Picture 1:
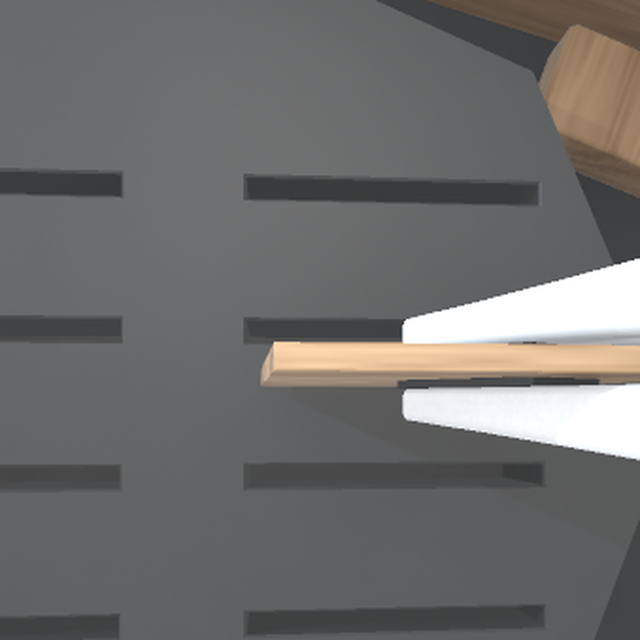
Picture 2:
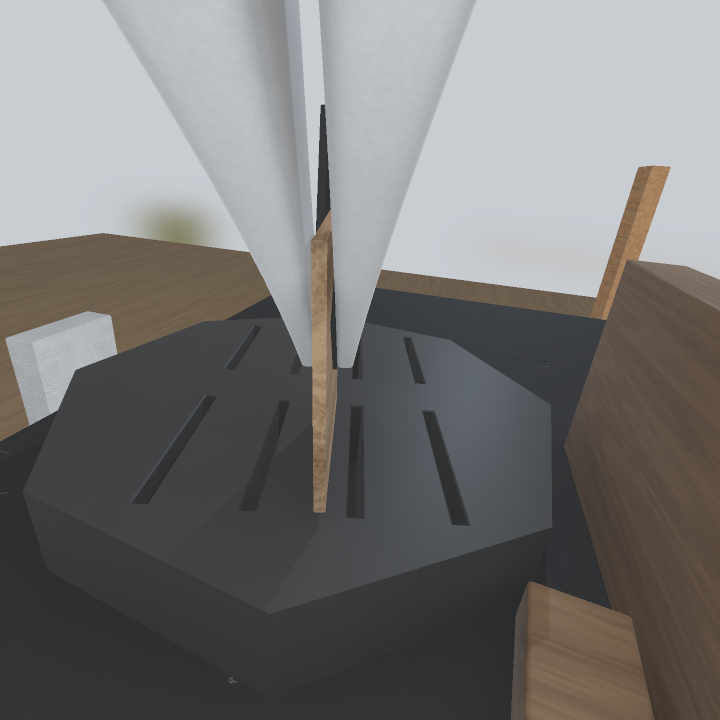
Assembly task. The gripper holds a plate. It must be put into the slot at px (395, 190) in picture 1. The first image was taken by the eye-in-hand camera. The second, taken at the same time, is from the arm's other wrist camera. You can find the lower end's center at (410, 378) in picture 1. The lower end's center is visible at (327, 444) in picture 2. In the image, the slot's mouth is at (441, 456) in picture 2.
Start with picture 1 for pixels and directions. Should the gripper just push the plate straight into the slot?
Not yet. Swing the plate's tail end 2 degrees toward the top of the picture, pivoting on its lower end. Shift the plate 2 mm to the left and 38 mm toward the top of the picture. Then slide it straight in.
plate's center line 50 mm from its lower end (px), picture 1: (488, 366)
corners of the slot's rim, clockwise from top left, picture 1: (246, 176), (539, 183), (539, 204), (246, 197)
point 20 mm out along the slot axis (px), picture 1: (413, 155)
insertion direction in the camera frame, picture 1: [-0.09, 0.04, 1.00]
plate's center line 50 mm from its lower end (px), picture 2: (328, 294)
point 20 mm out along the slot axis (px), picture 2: (451, 404)
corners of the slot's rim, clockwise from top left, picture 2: (422, 410), (433, 411), (468, 524), (452, 523)
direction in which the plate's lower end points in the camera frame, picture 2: [-0.04, 0.90, 0.44]
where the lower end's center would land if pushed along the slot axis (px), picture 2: (326, 452)
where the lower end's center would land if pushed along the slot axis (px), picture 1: (408, 379)
